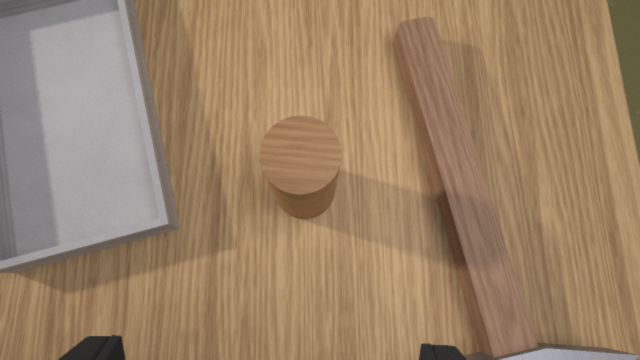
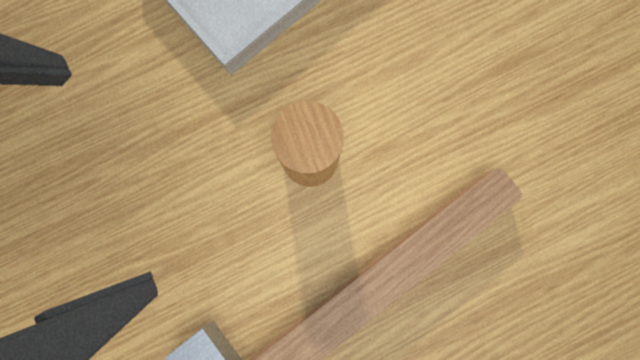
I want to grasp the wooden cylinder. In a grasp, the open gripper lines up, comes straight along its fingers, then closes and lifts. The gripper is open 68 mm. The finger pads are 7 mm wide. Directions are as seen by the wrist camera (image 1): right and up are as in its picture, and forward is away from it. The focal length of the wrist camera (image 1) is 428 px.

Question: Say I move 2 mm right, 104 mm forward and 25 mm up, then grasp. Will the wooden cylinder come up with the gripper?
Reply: No.

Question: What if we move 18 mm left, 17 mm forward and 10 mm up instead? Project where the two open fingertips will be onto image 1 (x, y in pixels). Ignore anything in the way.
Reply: [85, 284] and [336, 291]

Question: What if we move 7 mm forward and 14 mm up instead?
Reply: [137, 279] and [412, 287]

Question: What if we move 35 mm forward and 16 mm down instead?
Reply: [176, 354] and [392, 359]

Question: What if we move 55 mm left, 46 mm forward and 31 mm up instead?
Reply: [23, 201] and [223, 206]

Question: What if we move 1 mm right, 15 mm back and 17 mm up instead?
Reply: [94, 288] and [442, 298]

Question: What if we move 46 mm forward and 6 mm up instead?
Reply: [187, 276] and [388, 281]
